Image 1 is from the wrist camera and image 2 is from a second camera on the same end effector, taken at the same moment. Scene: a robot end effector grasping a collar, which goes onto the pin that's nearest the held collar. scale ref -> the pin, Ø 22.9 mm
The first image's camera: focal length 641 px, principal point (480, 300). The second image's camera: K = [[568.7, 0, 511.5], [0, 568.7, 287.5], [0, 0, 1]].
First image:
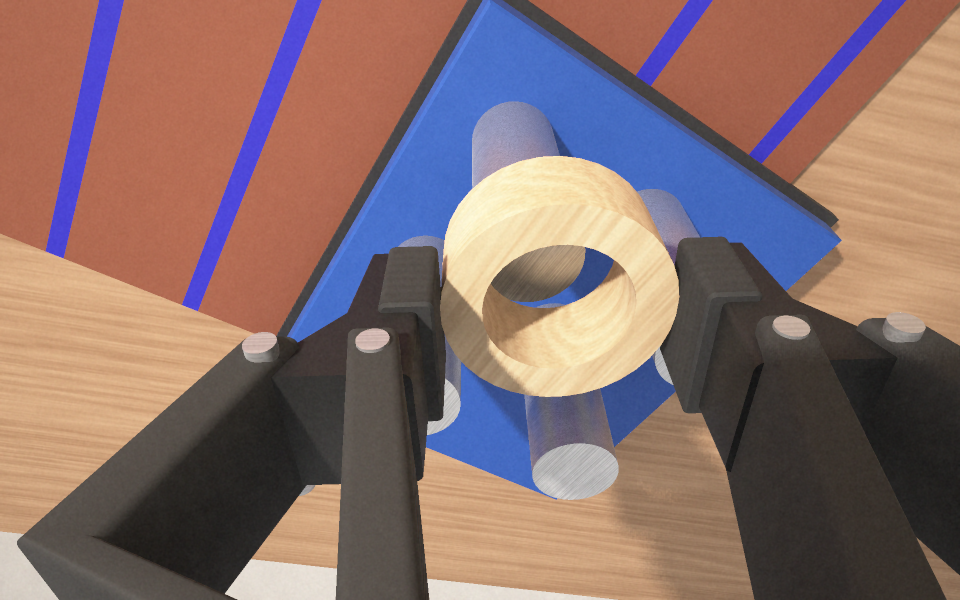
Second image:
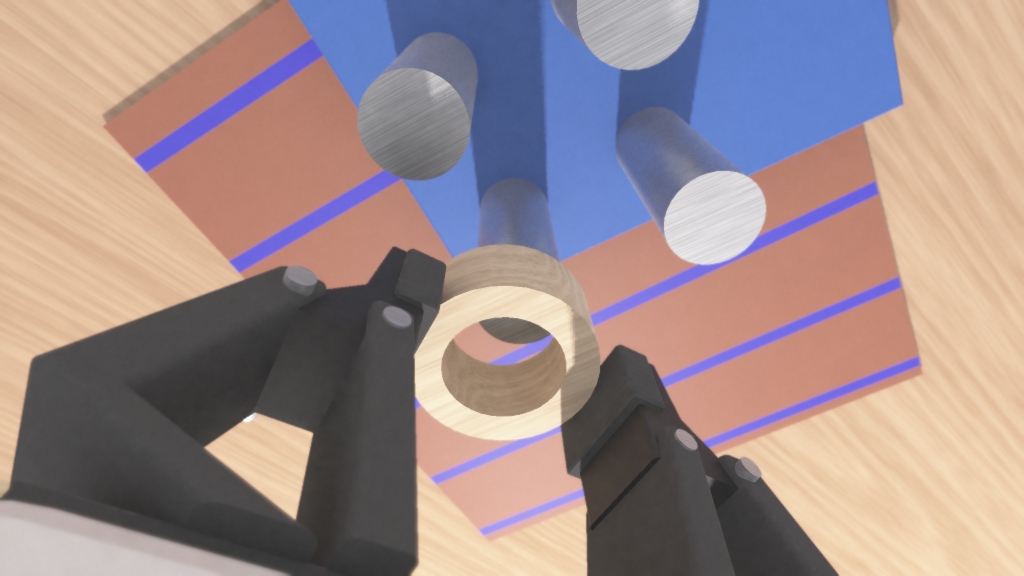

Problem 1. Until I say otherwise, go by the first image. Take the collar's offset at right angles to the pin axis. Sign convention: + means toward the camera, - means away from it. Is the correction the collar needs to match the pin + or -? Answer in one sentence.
The correction is -.
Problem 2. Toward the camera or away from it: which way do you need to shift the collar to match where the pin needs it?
Away
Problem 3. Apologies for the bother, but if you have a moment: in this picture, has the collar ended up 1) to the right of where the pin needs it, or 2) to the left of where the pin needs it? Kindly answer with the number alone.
1
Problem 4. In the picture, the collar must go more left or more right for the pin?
More left
